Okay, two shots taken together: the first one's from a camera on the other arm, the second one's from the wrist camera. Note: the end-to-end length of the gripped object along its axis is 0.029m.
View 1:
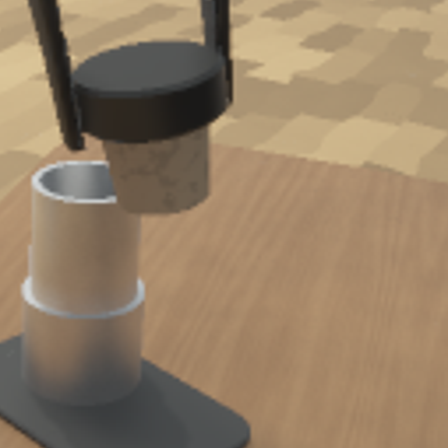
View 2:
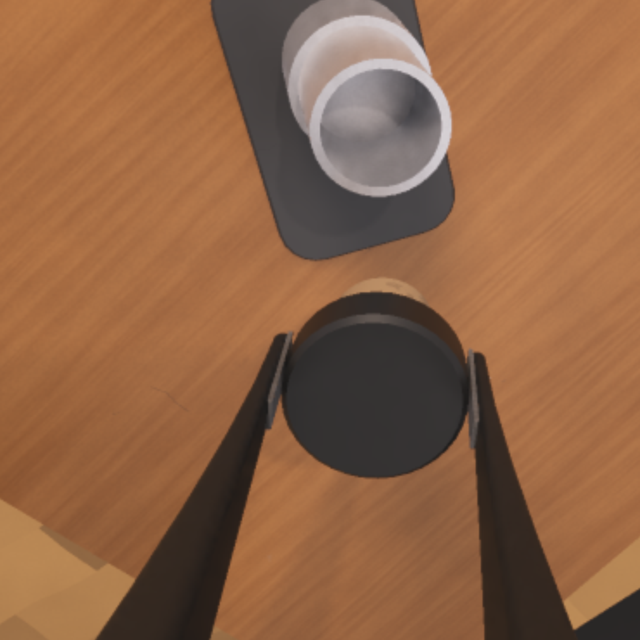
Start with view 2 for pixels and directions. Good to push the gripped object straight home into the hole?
Not yet. Swing the gripped object's rear end 9.4° right and 6.3° to the far side, pivoting on its leading end. Move the gripped object 1.3 cm right and 3.2 cm to the near side. Then guide it straight in.
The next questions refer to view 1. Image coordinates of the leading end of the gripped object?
x=163, y=194
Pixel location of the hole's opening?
x=87, y=180
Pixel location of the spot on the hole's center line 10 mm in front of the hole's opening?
x=89, y=141
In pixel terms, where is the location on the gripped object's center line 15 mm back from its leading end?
x=154, y=128
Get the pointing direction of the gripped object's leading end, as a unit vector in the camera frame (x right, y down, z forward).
[0.10, 0.78, 0.62]
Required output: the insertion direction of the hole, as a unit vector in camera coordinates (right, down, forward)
[-0.08, 0.82, 0.57]
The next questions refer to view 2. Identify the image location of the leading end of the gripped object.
x=382, y=324
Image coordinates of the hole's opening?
x=381, y=129
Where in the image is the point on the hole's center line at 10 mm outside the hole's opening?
x=390, y=146
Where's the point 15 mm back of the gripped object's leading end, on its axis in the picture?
x=378, y=362
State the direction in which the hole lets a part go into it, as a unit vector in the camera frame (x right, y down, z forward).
[-0.21, -0.41, 0.89]
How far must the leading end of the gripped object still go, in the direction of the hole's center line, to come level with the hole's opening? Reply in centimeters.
1.0 cm
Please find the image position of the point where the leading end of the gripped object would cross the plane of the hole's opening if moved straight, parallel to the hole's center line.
x=375, y=300
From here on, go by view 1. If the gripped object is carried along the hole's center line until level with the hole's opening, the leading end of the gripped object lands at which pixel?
x=160, y=239
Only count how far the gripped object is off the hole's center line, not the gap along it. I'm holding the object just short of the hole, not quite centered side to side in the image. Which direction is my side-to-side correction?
Leftward.
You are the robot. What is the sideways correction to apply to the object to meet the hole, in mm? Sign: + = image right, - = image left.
-17 mm
